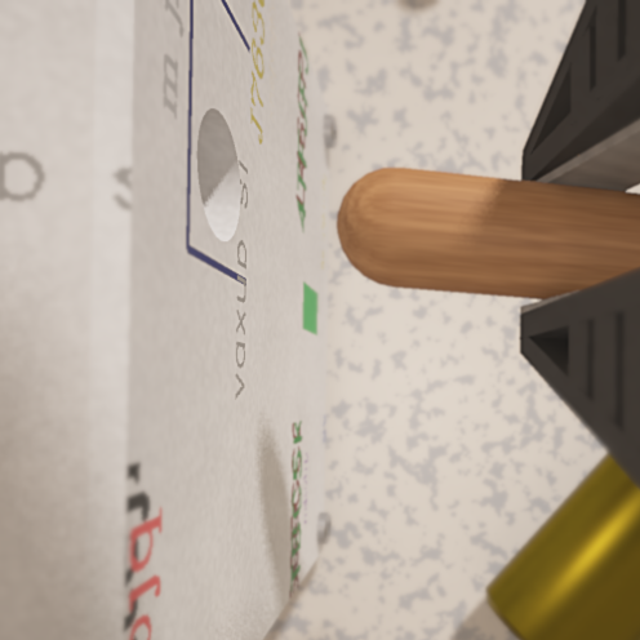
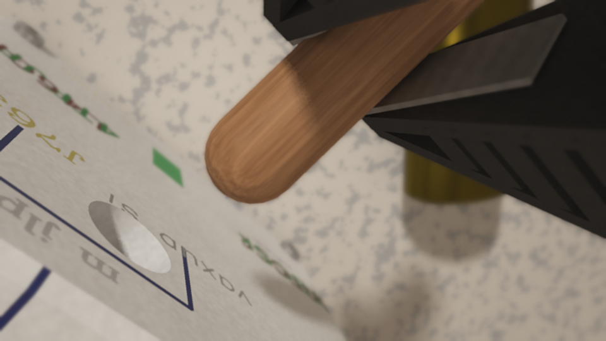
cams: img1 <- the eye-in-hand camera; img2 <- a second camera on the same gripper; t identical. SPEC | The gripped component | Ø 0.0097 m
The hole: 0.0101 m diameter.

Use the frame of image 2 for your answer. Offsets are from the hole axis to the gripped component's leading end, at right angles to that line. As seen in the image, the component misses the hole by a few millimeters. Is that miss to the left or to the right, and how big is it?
To the right, 3.1 mm

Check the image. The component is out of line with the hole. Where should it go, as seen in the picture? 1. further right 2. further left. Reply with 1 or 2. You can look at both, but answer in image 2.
2

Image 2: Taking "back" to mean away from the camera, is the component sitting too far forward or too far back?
too far back

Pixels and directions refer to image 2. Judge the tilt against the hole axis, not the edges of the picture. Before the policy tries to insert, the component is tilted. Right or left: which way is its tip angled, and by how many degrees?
Left, 3 degrees

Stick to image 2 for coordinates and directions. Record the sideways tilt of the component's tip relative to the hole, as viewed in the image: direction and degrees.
Left, 3°

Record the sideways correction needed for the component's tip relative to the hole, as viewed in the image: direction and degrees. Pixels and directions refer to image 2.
Right, 3°
